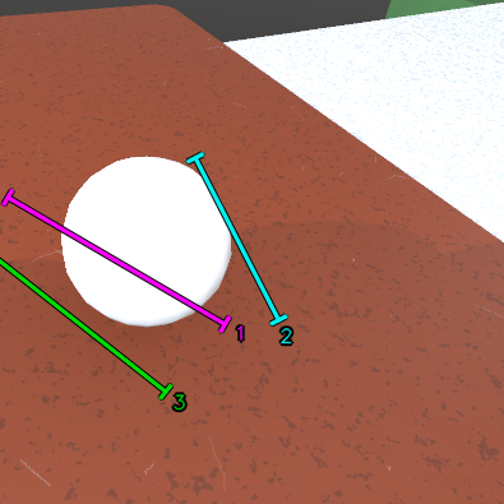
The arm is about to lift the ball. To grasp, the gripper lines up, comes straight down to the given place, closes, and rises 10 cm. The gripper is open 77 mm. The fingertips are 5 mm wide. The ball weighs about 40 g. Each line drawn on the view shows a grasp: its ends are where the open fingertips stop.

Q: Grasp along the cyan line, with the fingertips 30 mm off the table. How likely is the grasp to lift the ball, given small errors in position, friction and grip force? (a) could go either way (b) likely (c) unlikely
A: c
